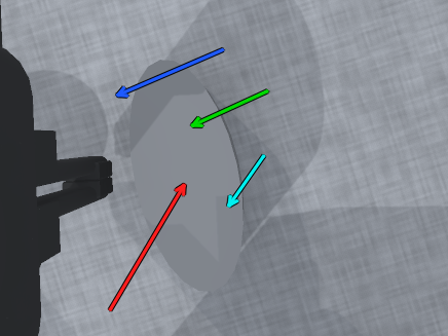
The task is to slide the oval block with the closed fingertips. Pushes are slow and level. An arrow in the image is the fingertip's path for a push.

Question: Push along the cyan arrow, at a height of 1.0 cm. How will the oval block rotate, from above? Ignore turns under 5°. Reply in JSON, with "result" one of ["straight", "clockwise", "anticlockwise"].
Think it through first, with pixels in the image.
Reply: The push goes from (263, 156) to (229, 205).
In the image, it goes mostly down.
The center of mass is at (191, 172).
The push's line passes right of the center of mass.
Pushing down, right of the center of mass, turns it clockwise.
Answer: {"result": "clockwise"}
